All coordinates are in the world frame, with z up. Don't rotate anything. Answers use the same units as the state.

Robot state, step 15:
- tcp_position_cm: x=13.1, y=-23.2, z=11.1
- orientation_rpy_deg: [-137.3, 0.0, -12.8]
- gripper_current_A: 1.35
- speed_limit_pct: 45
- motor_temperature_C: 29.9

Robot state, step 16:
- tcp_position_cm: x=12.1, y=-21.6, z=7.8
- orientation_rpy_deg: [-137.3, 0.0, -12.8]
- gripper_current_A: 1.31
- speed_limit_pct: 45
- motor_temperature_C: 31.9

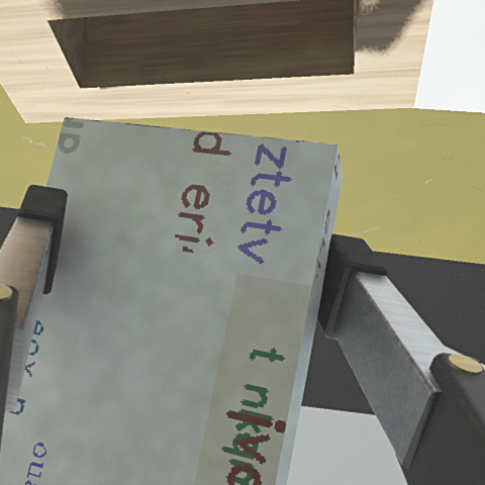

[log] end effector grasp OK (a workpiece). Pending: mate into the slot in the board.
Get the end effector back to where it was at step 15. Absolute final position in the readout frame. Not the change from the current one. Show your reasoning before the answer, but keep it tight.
Now at x=12.1, y=-21.6, z=7.8
Move by x=1.0, y=-1.6, z=3.3
x: 12.1 + 1.0 = 13.1
y: -21.6 - 1.6 = -23.2
z: 7.8 + 3.3 = 11.1
Answer: x=13.1, y=-23.2, z=11.1
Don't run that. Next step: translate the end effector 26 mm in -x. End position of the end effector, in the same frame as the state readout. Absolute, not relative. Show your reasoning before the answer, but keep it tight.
Now at x=12.1, y=-21.6, z=7.8
Move by x=-2.6, y=0.0, z=0.0
x: 12.1 - 2.6 = 9.5
y: -21.6 + 0.0 = -21.6
z: 7.8 + 0.0 = 7.8
Answer: x=9.5, y=-21.6, z=7.8
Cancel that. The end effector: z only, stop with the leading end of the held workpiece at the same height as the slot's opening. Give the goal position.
x=12.1, y=-21.6, z=6.0
